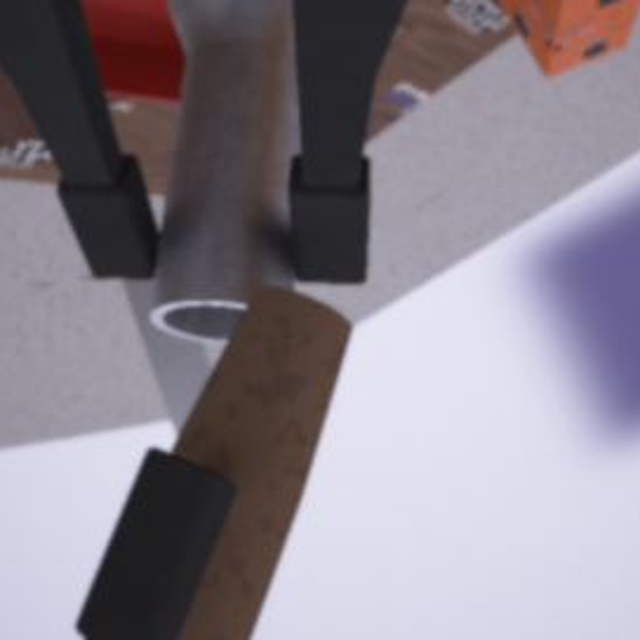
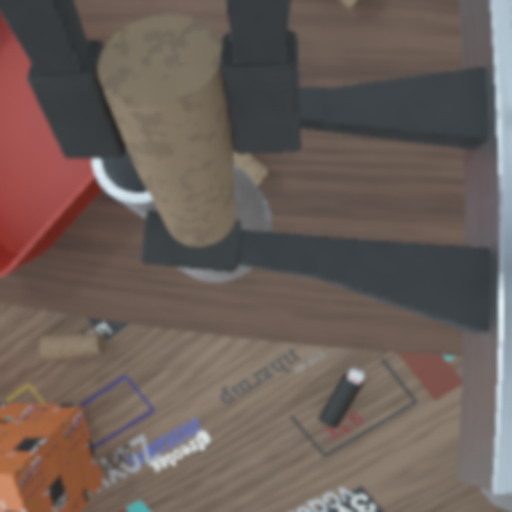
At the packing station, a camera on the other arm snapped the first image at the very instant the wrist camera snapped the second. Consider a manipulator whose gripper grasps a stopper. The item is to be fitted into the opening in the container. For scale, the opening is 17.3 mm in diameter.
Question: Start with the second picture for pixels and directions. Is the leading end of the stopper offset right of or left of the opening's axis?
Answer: right
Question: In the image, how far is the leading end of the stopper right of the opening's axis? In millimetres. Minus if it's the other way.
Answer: 13.1
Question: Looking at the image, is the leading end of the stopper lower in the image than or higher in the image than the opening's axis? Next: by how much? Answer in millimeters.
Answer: lower, 13.6 mm
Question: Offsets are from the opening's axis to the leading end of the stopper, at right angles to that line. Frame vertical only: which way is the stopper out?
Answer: Toward the bottom
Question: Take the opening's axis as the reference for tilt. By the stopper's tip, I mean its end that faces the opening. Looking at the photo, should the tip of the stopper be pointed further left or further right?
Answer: It should be pointed further right.
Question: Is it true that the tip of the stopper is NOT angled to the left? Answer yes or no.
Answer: no
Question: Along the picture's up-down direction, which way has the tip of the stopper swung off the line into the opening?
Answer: Downward
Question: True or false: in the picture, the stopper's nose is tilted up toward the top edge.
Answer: False
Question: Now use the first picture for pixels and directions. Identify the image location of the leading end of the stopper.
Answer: (303, 312)
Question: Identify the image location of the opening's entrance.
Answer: (221, 324)
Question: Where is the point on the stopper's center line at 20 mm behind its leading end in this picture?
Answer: (242, 461)
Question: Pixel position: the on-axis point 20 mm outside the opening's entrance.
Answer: (211, 462)
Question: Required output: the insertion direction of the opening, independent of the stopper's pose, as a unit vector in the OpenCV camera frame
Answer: [0.02, -0.94, 0.35]
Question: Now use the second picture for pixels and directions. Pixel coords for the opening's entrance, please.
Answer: (141, 151)
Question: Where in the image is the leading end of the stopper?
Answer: (200, 215)
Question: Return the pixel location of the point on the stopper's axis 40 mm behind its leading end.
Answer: (162, 69)
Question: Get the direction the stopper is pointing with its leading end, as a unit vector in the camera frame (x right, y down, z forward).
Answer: [0.03, 0.58, 0.82]
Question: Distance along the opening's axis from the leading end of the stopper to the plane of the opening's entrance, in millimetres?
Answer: 2.3 mm
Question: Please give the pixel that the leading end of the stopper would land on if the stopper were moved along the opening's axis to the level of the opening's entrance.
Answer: (203, 218)
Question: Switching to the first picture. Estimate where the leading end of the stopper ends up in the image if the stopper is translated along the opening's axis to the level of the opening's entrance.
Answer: (304, 294)
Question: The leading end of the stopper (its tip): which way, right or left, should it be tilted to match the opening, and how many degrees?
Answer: Left, 19°
